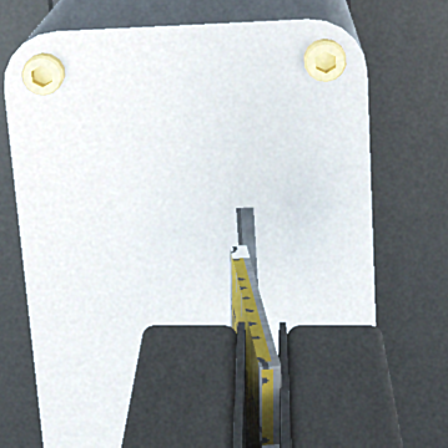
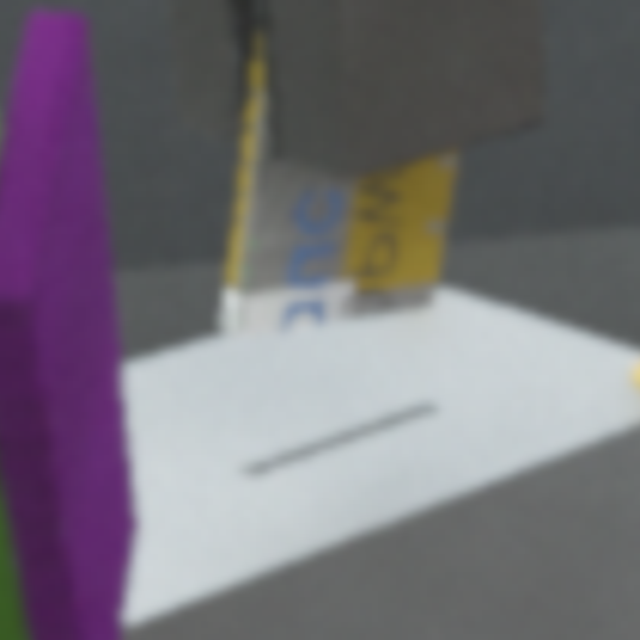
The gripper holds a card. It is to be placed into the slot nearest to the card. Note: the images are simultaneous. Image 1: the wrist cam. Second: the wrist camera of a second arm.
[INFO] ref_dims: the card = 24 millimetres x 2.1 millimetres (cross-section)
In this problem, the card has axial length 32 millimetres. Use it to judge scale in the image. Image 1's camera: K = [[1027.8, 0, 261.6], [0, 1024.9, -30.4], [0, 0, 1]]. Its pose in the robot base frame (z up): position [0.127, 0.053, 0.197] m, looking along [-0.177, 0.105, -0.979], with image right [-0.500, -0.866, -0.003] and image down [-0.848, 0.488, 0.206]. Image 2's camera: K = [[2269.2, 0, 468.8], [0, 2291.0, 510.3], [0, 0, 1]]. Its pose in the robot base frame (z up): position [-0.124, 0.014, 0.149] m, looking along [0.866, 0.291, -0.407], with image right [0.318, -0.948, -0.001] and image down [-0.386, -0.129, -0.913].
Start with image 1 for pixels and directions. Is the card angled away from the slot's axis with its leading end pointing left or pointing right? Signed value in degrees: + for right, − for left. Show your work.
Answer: Leading end at (238, 336)
20 mm back along its center line: (256, 419)
If it were straight, that would be at (234, 437)
The difference has a component of 22.0 px right
At about 9.2 px/mm, that's 22.0 / 9.2 = 2.4 mm
Its rear end leans asin(2.4 / 20) = 7° that way, so its leading end points left
Answer: -7
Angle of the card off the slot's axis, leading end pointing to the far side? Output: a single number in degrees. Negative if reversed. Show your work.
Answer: If it were straight, the card would be seen about 32° from end-on
It's seen about 26° from end-on
Its rear end leans 32 - 26 = 6° to the near side, so its leading end points to the far side
Answer: +6
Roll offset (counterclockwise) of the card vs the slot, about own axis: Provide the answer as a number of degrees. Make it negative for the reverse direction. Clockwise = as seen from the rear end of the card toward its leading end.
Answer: -3
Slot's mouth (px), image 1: (249, 288)
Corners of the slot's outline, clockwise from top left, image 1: (235, 207), (253, 207), (263, 366), (245, 367)
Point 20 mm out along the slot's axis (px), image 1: (247, 373)
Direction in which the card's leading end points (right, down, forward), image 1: [-0.12, -0.10, 0.99]
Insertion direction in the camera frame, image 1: [0.00, -0.21, 0.98]
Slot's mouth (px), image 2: (342, 438)
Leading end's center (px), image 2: (330, 319)
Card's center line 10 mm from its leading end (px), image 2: (345, 218)
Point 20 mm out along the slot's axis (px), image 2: (337, 237)
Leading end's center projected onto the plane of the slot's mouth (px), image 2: (333, 435)
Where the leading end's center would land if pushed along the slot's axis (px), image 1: (240, 289)
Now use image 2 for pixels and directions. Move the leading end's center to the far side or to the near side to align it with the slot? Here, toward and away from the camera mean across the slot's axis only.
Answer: Near side
